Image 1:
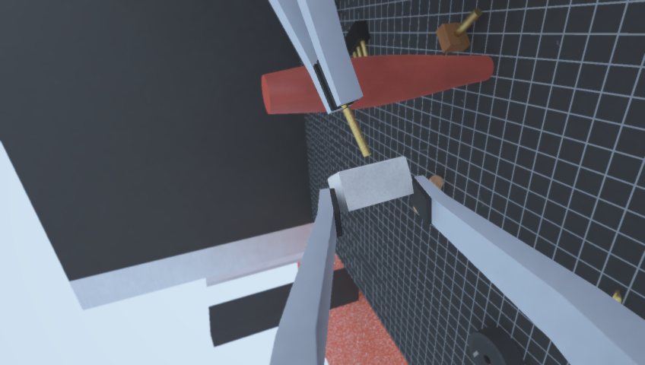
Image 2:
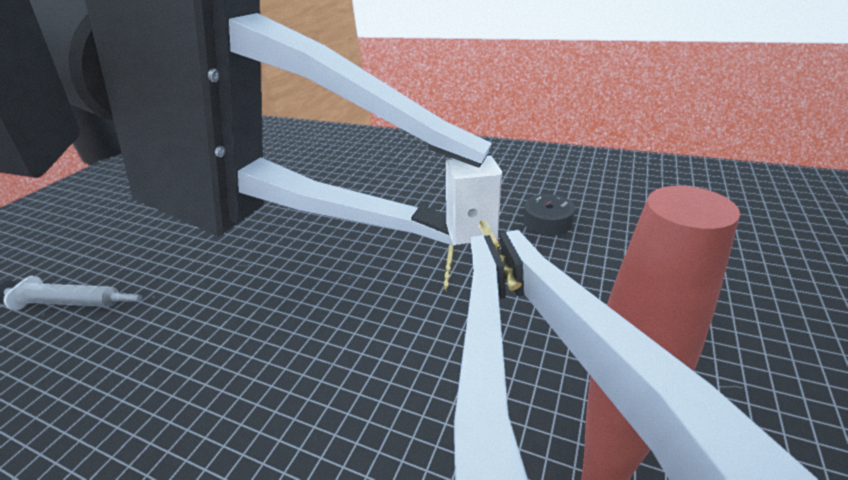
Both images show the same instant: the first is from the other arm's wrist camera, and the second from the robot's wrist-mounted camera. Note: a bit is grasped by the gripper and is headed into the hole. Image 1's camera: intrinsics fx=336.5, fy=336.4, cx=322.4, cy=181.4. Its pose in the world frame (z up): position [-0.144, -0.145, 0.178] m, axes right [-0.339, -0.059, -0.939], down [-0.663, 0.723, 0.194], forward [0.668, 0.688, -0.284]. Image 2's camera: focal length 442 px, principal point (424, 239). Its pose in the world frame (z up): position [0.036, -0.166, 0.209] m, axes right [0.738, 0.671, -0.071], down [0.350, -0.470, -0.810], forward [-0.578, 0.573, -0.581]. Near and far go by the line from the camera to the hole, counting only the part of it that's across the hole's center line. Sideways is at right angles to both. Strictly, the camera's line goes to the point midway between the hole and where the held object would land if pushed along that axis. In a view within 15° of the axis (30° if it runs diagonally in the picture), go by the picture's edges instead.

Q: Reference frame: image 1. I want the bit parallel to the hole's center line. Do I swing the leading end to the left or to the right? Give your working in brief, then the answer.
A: Leading end at (367, 155)
20 mm back along its center line: (348, 113)
If it were straight, that would be at (355, 111)
The difference has a component of 7.4 px to the left
At about 2.33 px/mm, that's 7.4 / 2.33 = 3.2 mm
Its tail end leans asin(3.2 / 20) = 9° that way, so its leading end points to the right
Answer: Left
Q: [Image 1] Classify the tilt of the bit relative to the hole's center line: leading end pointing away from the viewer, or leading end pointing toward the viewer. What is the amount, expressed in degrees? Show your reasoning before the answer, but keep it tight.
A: Leading end at (367, 155)
20 mm back along its center line: (348, 113)
If it were straight, that would be at (355, 111)
The difference has a component of 1.5 px toward the viewer
At about 0.54 px/mm, that's 1.5 / 0.54 = 2.8 mm
Its tail end leans asin(2.8 / 20) = 8° that way, so its leading end points away from the viewer
Answer: 8° away
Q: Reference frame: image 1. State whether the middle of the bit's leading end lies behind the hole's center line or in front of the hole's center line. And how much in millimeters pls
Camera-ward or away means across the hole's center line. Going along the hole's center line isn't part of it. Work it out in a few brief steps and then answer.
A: Image 1: leading end at (367, 155), hole at (367, 165)
Image 2: leading end at (482, 224), hole at (472, 213)
Let g be the gap along the axis, d the offset away from image 1's camera, and s the offset to the right in image 1
s ≈ 1.2 mm
In image 1 it looks 4.3 mm out along the axis: 1.0 g - 0.07 d = 4.3
In image 2 it looks 1.7 mm across the axis (right is positive): 0.71 d - 0.7 s = 1.7
Solving: g = 4.6 mm, d = 3.6 mm
Answer: 3.6 mm behind
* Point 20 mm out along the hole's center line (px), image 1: (355, 120)
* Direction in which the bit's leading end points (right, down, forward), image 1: [0.42, 0.90, 0.06]
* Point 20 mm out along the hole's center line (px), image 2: (485, 241)
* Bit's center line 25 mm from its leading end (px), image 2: (496, 250)
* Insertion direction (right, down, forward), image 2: [-0.13, -0.54, 0.83]
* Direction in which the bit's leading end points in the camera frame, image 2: [-0.05, -0.37, 0.93]
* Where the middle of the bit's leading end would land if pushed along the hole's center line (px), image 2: (479, 218)
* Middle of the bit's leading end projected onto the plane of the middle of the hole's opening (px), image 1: (370, 165)
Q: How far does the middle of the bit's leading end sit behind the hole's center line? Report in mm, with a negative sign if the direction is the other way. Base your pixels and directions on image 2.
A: +3.4
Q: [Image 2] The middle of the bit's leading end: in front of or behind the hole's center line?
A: Behind
